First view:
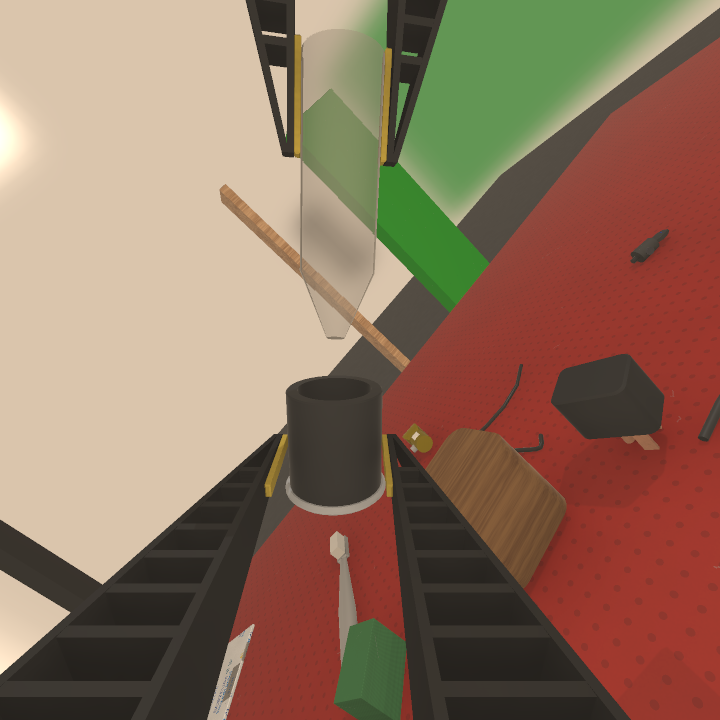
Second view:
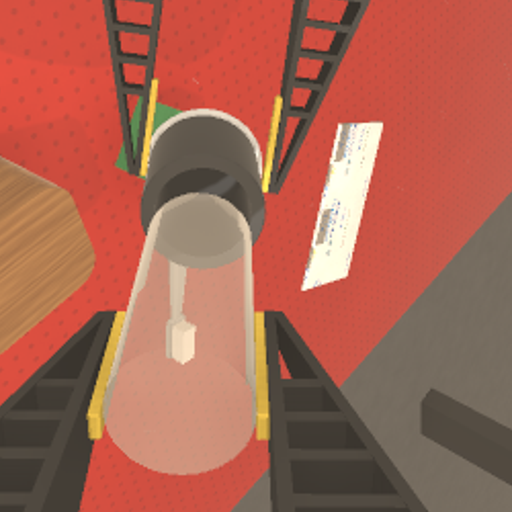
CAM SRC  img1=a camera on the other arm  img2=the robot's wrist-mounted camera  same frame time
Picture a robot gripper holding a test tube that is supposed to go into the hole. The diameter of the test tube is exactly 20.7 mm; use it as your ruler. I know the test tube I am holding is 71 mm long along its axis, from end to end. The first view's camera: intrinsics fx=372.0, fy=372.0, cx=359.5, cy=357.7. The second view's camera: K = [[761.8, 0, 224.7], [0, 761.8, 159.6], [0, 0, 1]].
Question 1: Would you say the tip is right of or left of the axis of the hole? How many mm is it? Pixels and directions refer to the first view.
0.6 mm right

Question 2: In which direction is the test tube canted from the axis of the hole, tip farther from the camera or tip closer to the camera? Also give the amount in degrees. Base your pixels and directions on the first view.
0°

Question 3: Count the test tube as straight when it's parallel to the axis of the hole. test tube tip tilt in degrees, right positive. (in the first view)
-2

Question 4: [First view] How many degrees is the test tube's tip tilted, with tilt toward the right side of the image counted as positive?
-2°

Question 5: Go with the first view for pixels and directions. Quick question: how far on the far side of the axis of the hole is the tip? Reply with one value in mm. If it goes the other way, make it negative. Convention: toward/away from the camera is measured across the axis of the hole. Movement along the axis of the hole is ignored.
-10.4

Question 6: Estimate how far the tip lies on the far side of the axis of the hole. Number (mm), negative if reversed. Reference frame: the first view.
-10.4
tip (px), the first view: (335, 338)
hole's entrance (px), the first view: (334, 388)
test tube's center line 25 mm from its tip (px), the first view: (338, 248)
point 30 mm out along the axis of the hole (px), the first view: (333, 295)
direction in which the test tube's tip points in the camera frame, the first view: [-0.04, 0.98, 0.21]
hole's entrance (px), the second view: (202, 213)
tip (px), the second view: (203, 203)
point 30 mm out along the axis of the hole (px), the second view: (202, 270)
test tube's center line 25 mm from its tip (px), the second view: (197, 255)
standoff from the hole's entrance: 18.4 mm
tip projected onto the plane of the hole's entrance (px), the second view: (203, 174)
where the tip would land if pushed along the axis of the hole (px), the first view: (336, 398)

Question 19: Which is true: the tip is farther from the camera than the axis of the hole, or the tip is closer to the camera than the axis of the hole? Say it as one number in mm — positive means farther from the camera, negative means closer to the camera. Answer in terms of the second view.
-10.4

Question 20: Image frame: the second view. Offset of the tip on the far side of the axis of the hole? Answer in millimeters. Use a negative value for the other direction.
-10.4

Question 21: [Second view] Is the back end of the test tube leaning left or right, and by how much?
Left, 2°

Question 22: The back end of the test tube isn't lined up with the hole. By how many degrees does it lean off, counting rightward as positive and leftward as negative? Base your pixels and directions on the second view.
-2°
